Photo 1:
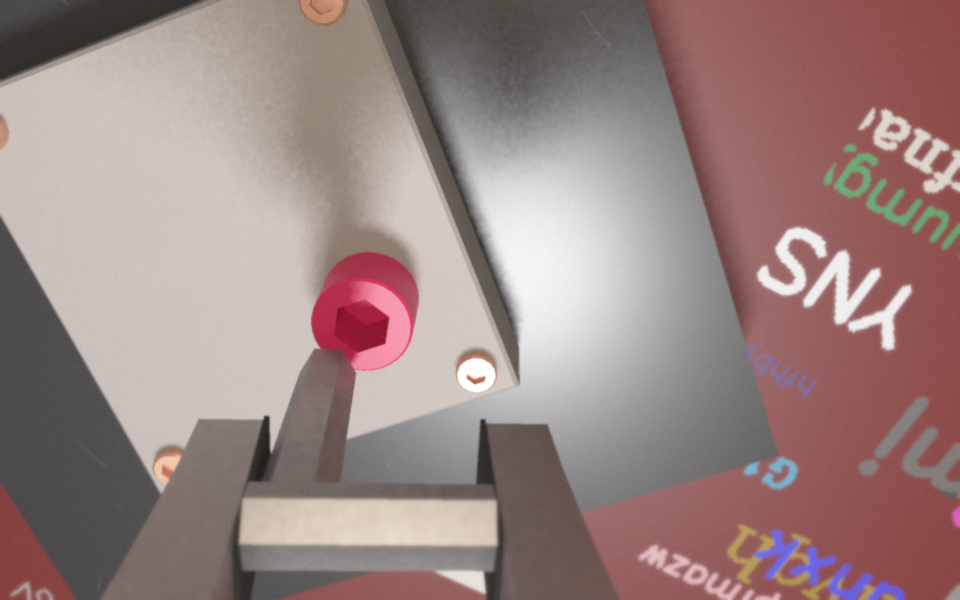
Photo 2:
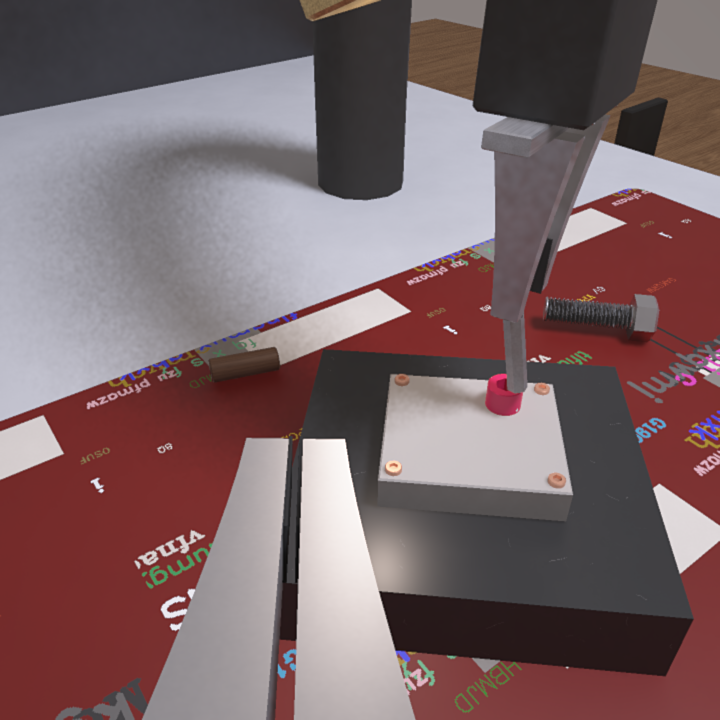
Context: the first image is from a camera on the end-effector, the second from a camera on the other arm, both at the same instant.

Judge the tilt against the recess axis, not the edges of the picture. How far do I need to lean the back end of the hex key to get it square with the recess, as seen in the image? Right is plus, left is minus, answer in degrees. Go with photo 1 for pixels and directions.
-2°
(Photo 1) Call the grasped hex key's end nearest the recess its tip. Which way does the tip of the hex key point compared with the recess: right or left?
Left
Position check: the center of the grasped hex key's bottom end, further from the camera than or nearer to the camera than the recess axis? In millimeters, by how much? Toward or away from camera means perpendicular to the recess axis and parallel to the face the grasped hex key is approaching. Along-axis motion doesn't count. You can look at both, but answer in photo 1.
further, 7.3 mm
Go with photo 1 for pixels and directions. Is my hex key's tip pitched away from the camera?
Yes.
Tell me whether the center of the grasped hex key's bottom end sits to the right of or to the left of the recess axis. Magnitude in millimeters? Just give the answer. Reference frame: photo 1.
left, 2.6 mm
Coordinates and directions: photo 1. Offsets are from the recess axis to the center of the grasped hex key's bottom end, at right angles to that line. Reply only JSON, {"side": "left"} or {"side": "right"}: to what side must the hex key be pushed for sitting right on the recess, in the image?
{"side": "right"}
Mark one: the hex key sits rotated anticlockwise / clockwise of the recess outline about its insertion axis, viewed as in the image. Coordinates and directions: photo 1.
clockwise
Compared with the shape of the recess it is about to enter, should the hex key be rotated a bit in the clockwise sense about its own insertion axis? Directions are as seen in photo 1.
No
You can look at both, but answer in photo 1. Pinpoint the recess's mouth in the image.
(361, 326)
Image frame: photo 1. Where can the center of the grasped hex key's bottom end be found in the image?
(328, 371)
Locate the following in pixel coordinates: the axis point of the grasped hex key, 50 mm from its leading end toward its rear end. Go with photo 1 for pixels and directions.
(295, 502)
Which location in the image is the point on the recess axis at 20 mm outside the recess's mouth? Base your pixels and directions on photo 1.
(341, 391)
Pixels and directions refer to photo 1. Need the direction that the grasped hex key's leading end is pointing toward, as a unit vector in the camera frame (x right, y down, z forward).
[-0.08, -0.20, 0.98]
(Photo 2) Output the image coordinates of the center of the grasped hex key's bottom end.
(517, 389)
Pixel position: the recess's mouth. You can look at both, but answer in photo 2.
(505, 384)
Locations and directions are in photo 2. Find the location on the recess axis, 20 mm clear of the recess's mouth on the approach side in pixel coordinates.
(511, 346)
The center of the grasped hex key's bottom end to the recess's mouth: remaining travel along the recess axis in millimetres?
3.1 mm
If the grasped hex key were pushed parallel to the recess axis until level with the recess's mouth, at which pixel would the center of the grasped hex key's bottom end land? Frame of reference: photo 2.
(516, 395)
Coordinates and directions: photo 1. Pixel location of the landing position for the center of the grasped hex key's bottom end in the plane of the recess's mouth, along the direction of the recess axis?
(331, 362)
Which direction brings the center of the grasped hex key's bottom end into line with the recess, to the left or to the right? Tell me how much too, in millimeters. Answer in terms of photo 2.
left, 5.0 mm
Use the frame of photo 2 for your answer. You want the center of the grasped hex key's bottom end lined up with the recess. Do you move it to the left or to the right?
left
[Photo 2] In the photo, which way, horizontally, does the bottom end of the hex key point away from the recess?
Right
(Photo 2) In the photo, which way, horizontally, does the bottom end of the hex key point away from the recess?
Right
